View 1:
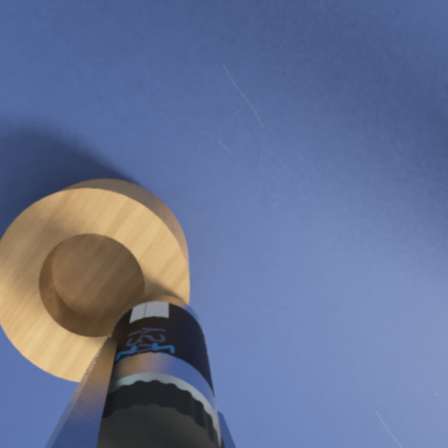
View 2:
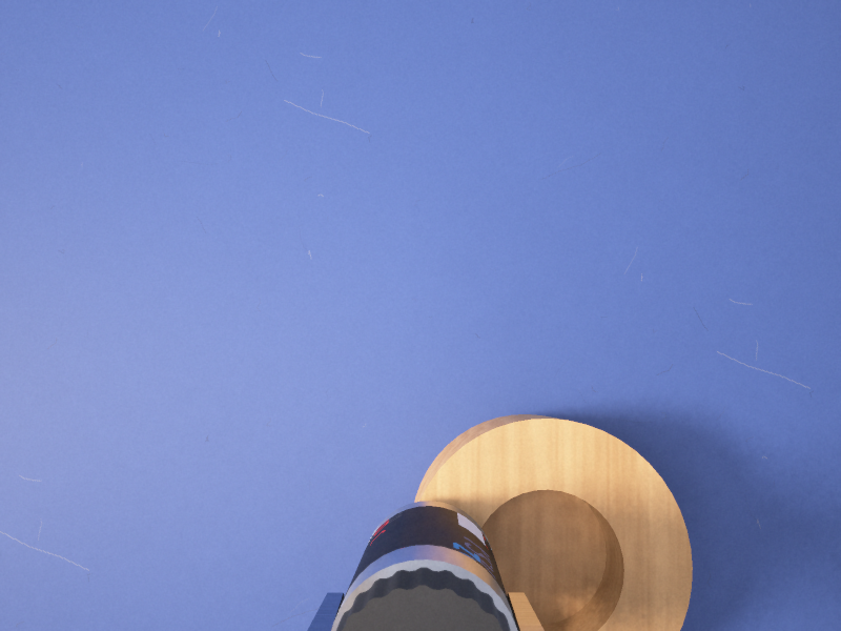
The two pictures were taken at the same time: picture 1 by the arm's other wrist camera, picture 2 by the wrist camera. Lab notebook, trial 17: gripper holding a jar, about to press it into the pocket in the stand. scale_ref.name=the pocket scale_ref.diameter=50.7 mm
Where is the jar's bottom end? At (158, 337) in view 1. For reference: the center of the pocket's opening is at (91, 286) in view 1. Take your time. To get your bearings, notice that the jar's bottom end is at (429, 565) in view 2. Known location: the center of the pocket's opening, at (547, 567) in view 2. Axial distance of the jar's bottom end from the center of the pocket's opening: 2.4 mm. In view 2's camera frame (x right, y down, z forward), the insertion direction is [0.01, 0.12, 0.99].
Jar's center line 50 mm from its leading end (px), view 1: (154, 400)
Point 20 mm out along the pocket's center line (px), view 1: (81, 302)
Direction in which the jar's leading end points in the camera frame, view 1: [0.04, -0.09, 1.00]
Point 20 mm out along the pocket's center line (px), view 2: (560, 586)
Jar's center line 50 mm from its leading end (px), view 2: (426, 625)
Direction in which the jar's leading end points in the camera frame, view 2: [0.02, 0.10, 1.00]
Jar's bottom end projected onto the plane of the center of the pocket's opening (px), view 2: (429, 563)
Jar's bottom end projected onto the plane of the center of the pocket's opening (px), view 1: (159, 334)
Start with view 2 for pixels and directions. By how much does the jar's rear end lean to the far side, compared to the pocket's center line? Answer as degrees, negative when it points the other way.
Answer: 1
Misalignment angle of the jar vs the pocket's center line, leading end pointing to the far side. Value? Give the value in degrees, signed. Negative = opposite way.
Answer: -1
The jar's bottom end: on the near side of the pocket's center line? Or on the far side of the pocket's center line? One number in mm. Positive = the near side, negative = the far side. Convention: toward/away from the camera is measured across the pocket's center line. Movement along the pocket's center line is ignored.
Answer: 14.0
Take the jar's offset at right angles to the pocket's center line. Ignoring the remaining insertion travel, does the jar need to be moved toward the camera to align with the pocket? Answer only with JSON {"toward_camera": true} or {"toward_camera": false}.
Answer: {"toward_camera": false}
